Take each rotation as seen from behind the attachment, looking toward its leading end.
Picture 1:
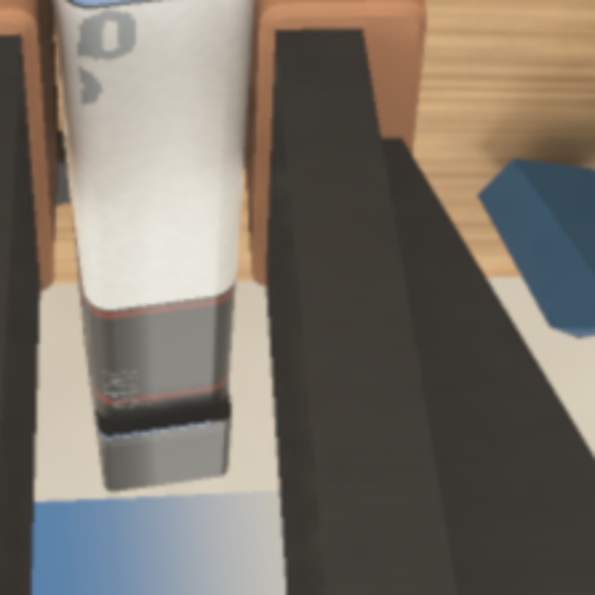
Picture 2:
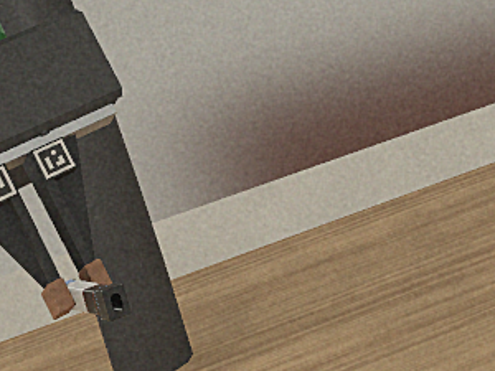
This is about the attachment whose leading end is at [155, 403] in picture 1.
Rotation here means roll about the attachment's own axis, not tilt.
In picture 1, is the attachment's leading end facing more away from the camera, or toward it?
Away
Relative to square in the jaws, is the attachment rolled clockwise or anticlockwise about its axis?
Anticlockwise
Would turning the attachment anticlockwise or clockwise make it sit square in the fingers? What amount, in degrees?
Clockwise, 7 deg
